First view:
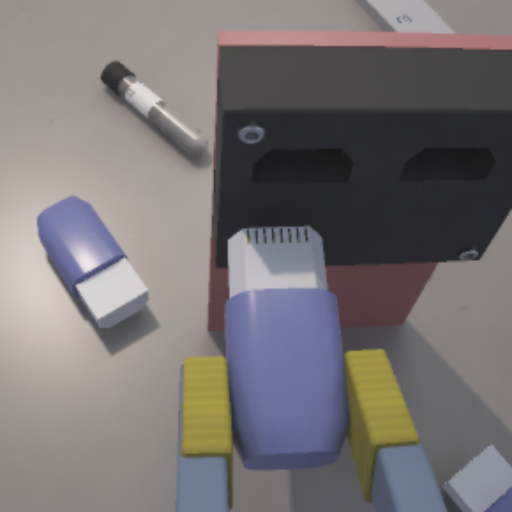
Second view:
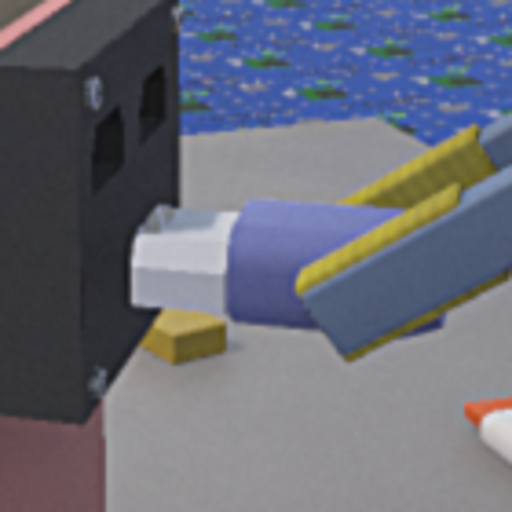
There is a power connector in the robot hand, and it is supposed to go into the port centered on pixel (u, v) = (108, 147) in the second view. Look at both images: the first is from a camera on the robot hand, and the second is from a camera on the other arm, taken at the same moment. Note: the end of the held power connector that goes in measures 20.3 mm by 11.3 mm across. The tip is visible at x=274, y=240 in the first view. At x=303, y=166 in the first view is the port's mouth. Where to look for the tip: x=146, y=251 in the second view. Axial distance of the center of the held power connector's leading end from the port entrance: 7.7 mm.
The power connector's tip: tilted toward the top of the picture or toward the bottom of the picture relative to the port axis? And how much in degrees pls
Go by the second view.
0.0 degrees
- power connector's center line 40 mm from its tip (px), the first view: x=288, y=418
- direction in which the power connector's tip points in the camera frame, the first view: [-0.02, -0.81, 0.58]
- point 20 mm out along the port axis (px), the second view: x=224, y=155
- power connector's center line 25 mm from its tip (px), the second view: x=295, y=264
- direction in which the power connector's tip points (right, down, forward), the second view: [-0.92, -0.05, 0.39]
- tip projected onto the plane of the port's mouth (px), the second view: x=102, y=247
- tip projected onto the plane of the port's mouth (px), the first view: x=272, y=210
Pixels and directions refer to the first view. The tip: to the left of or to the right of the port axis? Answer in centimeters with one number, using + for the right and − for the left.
-0.8
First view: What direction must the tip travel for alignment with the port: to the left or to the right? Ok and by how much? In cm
right, 0.8 cm
